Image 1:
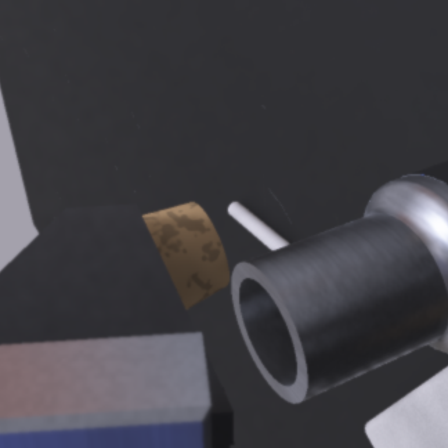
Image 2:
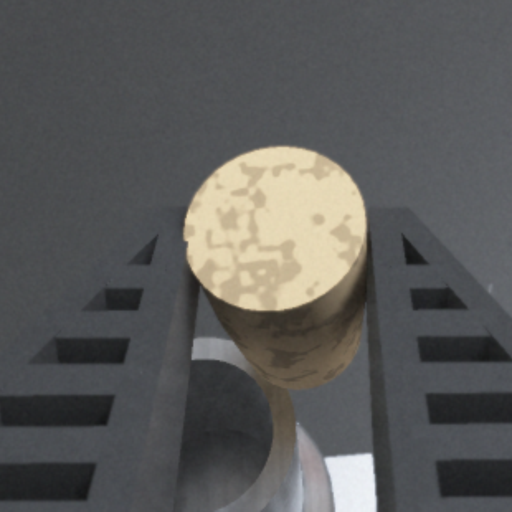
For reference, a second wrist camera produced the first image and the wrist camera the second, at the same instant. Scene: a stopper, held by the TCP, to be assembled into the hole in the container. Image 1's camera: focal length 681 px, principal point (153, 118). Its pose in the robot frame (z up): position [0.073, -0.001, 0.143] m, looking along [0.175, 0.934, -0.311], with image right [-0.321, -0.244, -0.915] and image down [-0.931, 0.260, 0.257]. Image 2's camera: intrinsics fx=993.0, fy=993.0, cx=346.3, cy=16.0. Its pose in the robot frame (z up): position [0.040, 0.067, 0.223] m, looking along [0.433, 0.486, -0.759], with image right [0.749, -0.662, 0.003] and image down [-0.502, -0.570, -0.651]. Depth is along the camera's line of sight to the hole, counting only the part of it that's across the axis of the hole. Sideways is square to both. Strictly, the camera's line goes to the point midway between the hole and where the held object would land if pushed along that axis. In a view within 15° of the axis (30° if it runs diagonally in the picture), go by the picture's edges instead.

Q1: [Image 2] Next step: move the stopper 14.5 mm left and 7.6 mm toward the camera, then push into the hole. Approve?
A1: Not yet. Swing the stopper's rear end 4 deg right, pivoting on its leading end. Then make that move, and guide it straight in.
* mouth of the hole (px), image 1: (266, 331)
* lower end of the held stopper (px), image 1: (207, 244)
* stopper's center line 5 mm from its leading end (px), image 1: (180, 255)
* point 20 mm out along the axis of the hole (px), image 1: (155, 376)
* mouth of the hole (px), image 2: (197, 433)
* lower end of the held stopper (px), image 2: (301, 329)
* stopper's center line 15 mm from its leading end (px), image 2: (287, 273)
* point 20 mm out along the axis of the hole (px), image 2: (176, 369)
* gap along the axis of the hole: 4.6 mm
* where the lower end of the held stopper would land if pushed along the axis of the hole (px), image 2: (302, 344)
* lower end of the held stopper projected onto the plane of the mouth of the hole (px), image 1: (232, 235)
